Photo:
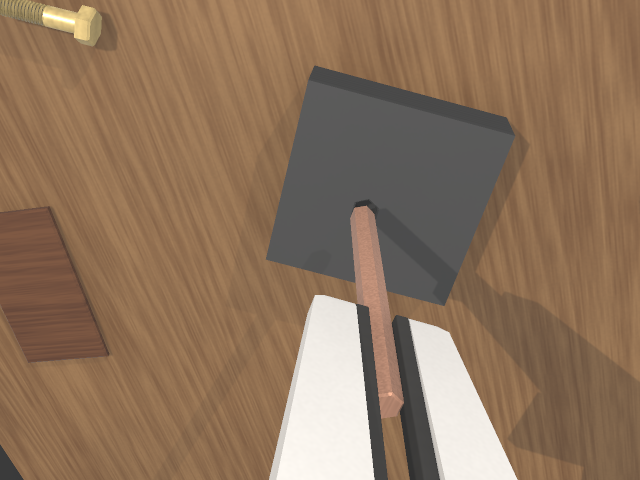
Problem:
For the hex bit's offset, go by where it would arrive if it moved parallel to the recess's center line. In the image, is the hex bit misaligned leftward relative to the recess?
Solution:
Yes
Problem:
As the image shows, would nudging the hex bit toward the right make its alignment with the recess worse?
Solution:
No
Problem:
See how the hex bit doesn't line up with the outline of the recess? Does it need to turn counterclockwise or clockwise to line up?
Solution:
counterclockwise
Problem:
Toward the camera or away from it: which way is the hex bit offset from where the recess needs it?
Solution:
Toward
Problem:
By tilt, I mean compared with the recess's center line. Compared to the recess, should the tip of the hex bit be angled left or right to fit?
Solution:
Right.
